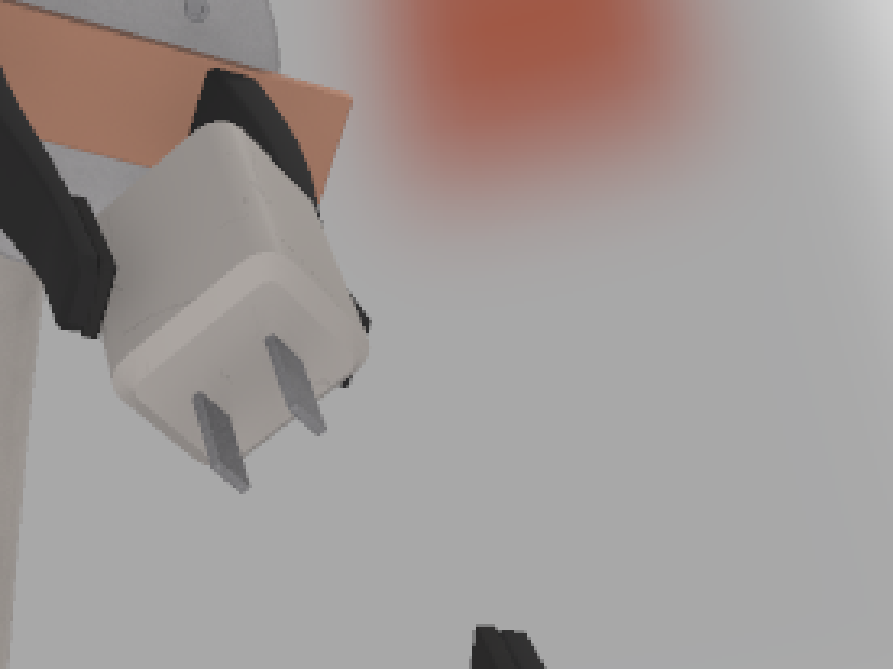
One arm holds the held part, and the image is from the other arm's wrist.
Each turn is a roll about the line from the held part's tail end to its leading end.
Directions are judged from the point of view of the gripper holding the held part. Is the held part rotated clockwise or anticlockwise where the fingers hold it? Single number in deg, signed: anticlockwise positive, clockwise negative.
31
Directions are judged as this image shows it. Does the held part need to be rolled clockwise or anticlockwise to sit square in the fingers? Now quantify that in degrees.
31 degrees anticlockwise
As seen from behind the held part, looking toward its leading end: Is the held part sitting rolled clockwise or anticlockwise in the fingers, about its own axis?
anticlockwise
